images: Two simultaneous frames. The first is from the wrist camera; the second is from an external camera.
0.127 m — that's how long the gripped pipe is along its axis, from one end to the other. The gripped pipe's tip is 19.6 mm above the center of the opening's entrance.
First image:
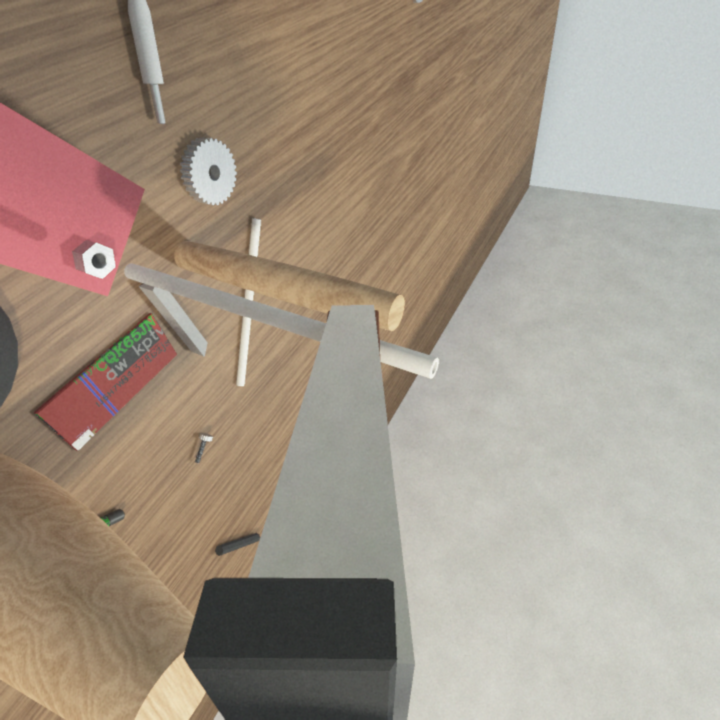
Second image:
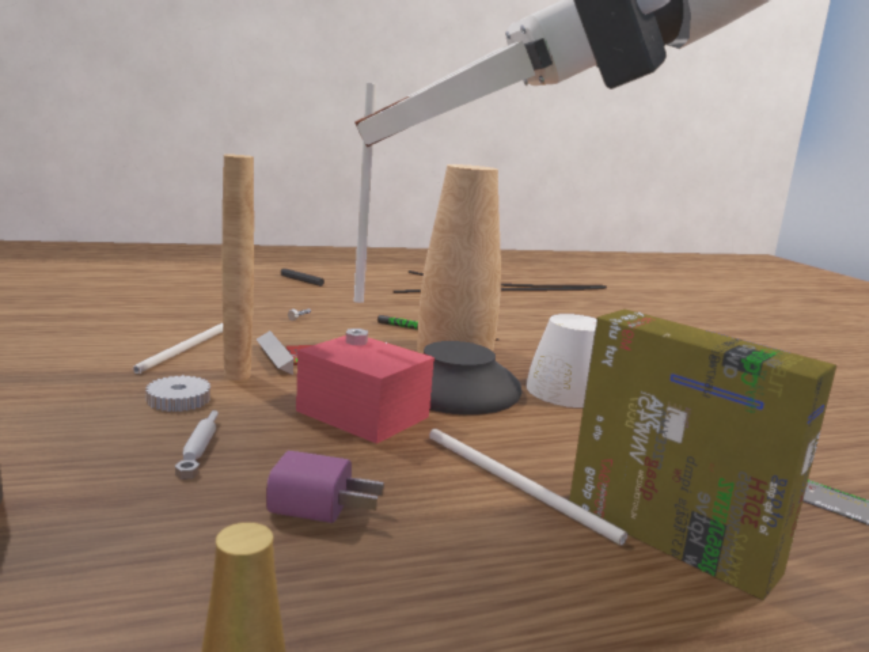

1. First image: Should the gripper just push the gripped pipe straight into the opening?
Yes. It's lined up and straight, so push it straight in.
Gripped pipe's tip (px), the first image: (131, 271)
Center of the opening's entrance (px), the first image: (99, 261)
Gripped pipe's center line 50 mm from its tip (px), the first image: (226, 301)
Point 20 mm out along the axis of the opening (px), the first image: (131, 271)
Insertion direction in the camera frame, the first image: [-0.87, -0.29, 0.40]
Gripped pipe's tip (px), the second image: (358, 301)
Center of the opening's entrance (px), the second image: (357, 331)
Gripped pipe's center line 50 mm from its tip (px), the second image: (363, 219)
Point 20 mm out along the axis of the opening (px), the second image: (358, 300)
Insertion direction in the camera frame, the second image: [-0.08, 0.96, 0.27]
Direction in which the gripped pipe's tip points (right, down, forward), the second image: [-0.09, 0.96, 0.27]
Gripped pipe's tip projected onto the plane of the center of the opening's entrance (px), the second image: (357, 331)
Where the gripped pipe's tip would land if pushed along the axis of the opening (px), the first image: (99, 260)

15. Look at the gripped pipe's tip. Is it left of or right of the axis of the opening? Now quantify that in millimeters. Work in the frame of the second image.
0 mm

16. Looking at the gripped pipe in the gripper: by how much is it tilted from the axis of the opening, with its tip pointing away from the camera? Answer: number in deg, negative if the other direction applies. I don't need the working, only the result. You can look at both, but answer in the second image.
0
